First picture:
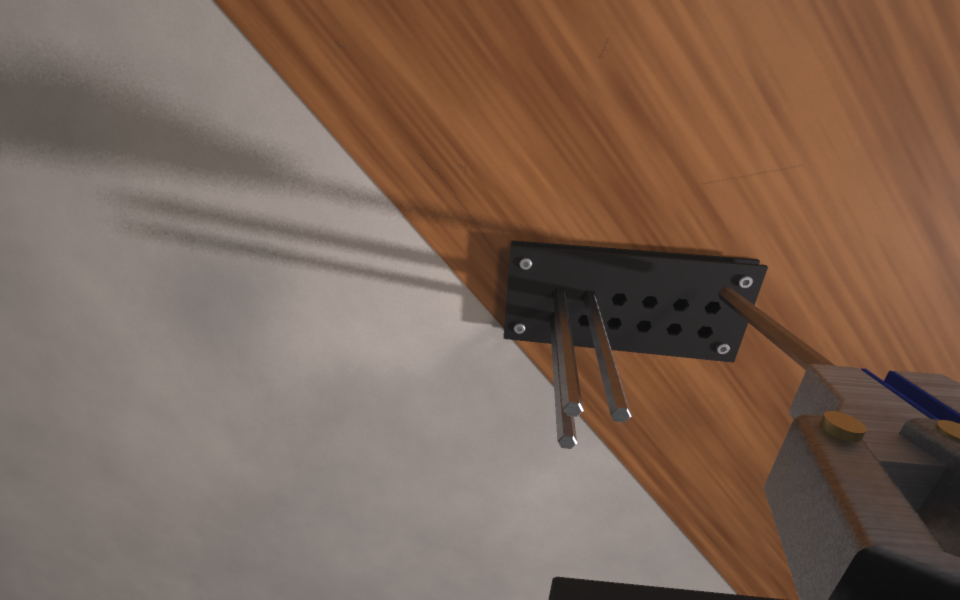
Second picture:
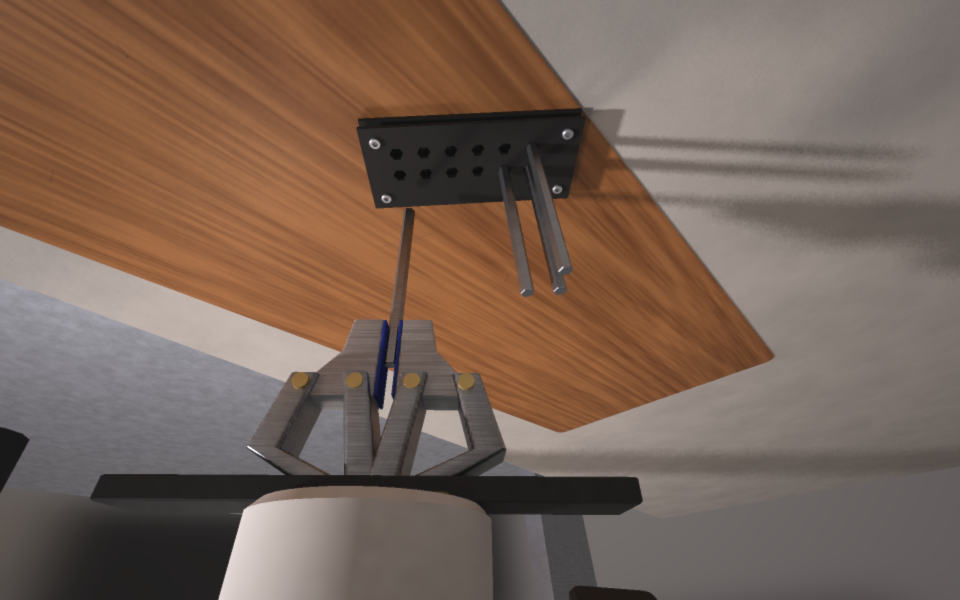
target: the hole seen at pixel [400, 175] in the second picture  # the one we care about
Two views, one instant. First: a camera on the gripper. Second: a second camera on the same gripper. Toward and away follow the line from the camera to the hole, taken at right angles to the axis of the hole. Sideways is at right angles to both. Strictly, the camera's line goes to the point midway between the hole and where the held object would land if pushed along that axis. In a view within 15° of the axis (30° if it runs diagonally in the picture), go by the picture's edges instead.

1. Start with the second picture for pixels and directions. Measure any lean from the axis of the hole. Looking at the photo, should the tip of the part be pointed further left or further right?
It should be pointed further left.
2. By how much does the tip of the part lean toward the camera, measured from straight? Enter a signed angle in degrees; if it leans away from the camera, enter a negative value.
3°
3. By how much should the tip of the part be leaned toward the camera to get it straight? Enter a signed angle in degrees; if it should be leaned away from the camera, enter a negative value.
-3°
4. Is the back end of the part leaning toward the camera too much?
No
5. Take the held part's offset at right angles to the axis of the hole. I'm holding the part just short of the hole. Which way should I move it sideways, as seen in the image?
Left.
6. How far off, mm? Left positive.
-4 mm
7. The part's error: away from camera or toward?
Away from the camera.
